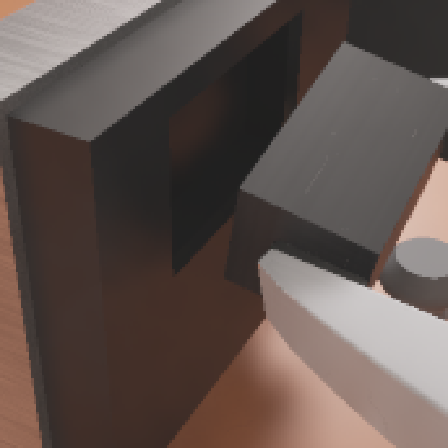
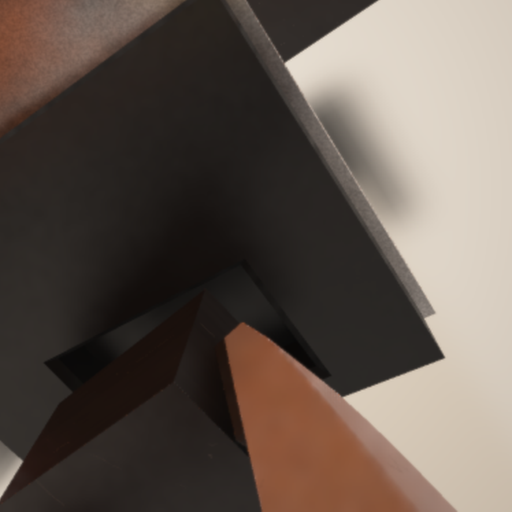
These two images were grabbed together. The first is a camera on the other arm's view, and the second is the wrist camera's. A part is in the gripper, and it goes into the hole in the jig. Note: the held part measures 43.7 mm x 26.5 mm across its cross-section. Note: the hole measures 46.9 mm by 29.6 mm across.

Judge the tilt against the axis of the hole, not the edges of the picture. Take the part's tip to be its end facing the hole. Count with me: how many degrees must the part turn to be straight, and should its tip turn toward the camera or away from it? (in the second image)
7 degrees, toward the camera.
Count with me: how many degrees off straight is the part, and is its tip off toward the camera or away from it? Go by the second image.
7 degrees, away from the camera.
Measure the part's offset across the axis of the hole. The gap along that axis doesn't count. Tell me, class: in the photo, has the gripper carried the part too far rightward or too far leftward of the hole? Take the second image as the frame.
It has carried it too far leftward.
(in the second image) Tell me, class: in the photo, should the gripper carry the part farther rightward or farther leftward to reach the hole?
It should carry it farther rightward.
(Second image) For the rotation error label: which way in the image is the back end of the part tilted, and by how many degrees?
Left, 9°
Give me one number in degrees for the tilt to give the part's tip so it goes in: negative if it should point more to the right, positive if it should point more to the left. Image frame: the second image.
+9°
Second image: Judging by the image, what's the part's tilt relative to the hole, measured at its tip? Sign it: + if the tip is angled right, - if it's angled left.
9°
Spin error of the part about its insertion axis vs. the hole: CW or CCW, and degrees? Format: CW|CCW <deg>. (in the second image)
CCW 12
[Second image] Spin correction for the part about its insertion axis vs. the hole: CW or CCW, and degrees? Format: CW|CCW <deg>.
CW 12
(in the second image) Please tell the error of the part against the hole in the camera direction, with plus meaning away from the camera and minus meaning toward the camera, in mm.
-1.3 mm
